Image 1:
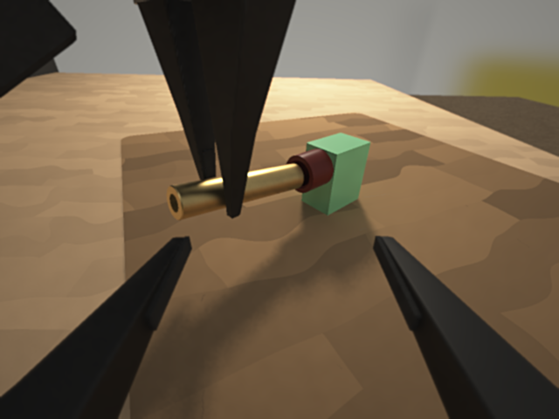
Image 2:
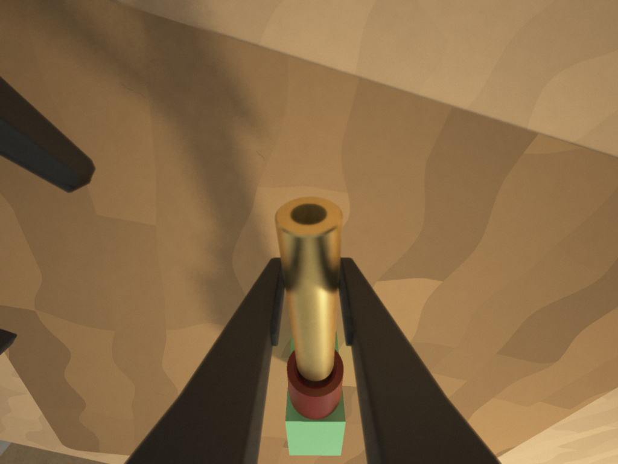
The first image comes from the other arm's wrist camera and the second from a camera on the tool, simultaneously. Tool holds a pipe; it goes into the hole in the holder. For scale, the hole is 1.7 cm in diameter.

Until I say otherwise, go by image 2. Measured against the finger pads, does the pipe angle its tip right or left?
right

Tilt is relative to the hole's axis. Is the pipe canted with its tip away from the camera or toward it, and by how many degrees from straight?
Tip away from the camera, 8°

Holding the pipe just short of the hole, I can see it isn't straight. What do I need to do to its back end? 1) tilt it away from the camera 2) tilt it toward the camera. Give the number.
1

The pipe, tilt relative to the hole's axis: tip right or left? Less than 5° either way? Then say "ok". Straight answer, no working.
ok

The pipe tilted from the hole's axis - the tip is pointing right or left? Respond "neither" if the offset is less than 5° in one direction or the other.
neither
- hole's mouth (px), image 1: [298, 174]
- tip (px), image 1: [294, 176]
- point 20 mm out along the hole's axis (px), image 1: [276, 183]
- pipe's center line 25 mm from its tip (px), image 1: [265, 182]
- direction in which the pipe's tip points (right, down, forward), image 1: [0.72, -0.23, 0.66]
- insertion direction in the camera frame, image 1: [0.75, -0.34, 0.57]
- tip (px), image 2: [315, 360]
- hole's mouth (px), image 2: [315, 366]
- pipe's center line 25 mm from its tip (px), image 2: [313, 332]
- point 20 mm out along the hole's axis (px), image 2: [315, 339]
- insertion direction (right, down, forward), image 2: [0.01, 0.85, 0.52]
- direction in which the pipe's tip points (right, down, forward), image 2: [0.04, 0.77, 0.64]
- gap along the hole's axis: 4 mm
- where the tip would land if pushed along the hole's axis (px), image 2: [315, 366]
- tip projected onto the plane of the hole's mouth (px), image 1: [298, 174]

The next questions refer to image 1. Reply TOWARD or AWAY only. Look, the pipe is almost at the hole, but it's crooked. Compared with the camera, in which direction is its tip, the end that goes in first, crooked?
AWAY

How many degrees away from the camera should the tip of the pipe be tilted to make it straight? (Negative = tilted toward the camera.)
-6°
